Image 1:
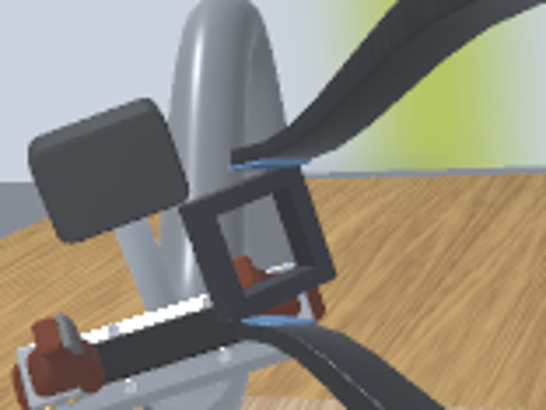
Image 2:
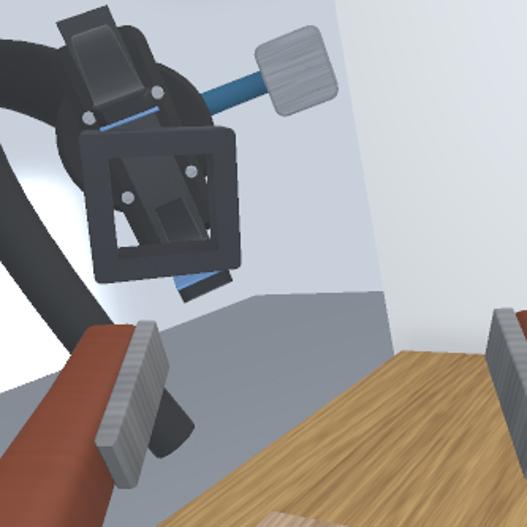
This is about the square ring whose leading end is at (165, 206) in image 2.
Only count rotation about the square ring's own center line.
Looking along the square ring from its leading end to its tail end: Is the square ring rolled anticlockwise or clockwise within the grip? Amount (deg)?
clockwise, 19°

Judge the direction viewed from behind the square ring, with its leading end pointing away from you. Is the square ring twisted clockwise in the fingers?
no

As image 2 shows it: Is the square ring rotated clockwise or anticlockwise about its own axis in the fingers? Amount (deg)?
clockwise, 19°

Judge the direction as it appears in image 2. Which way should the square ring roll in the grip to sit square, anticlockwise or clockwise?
anticlockwise
